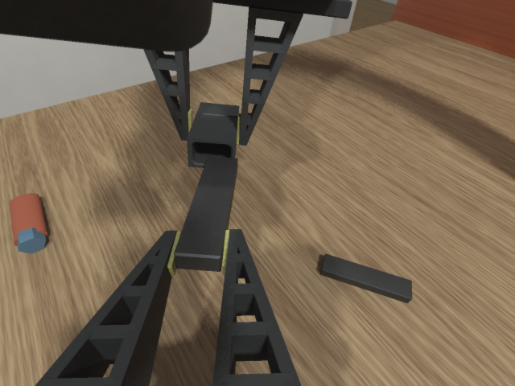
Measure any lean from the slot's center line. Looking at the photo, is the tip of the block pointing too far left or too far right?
It's pointing too far right.

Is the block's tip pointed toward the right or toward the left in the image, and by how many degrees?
Toward the right, 3.1°

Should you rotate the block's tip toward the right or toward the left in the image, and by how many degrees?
Toward the left, 3.1°

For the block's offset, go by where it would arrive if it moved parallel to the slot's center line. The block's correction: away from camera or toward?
Toward the camera.

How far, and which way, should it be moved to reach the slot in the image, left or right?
6 mm left

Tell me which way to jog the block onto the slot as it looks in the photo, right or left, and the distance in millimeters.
Left, 6 millimeters

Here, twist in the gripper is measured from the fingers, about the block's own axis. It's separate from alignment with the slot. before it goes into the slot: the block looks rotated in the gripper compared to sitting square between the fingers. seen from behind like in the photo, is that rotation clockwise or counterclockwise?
clockwise

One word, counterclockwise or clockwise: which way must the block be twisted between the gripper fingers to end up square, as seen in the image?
counterclockwise

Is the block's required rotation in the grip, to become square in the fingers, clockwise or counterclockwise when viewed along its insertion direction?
Counterclockwise
